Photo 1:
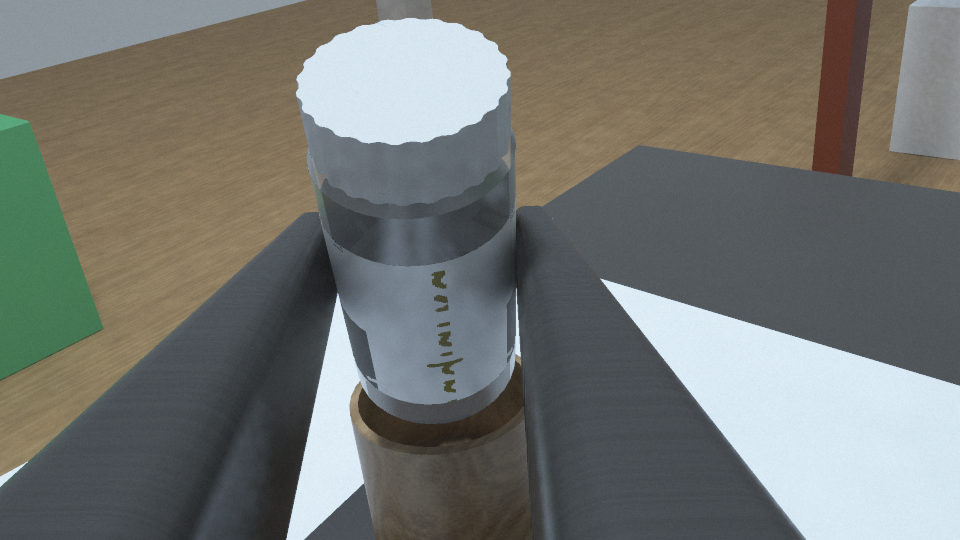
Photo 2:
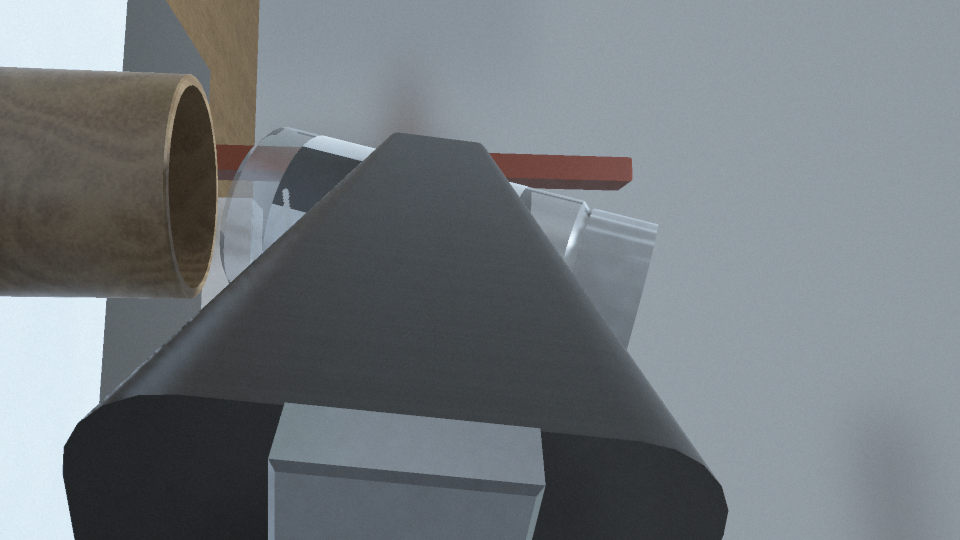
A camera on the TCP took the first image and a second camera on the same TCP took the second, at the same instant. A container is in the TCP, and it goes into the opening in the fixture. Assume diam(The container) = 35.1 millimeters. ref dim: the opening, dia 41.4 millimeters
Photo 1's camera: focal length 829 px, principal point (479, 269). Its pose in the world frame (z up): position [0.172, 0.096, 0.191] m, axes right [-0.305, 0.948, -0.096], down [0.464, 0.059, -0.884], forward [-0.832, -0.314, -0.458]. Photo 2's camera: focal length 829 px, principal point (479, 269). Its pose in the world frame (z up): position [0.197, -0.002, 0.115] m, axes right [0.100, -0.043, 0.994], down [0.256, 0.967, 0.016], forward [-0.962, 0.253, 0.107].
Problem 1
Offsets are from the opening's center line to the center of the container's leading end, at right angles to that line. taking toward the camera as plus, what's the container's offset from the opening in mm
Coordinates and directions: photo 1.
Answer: +8.6 mm
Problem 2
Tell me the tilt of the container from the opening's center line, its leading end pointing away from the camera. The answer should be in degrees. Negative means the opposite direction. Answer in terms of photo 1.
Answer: 21
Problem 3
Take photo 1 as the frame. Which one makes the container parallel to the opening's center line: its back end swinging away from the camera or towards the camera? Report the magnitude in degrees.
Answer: 21 degrees away
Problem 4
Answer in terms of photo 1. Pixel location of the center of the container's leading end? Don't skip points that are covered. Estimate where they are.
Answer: (436, 360)
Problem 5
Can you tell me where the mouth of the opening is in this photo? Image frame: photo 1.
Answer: (443, 390)
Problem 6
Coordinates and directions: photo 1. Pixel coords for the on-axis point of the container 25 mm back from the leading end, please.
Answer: (428, 287)
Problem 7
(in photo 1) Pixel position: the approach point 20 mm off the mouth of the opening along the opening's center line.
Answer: (433, 319)
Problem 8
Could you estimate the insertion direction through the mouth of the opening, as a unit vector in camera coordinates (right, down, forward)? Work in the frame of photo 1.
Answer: [0.10, 0.88, 0.46]
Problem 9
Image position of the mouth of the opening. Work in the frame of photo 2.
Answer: (195, 187)
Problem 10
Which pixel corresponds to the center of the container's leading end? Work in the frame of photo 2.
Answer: (261, 211)
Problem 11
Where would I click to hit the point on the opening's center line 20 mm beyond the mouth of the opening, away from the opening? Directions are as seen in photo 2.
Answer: (294, 190)
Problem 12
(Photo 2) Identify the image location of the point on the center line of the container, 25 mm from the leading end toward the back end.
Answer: (378, 243)
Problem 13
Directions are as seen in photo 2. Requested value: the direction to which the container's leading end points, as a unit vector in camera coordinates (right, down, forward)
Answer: [-0.95, -0.26, 0.16]
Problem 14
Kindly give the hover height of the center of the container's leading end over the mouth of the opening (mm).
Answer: 14.4
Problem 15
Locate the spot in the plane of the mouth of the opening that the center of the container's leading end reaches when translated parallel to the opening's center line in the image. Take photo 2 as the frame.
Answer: (186, 209)
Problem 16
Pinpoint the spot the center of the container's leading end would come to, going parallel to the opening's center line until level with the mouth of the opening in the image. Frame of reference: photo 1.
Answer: (444, 412)
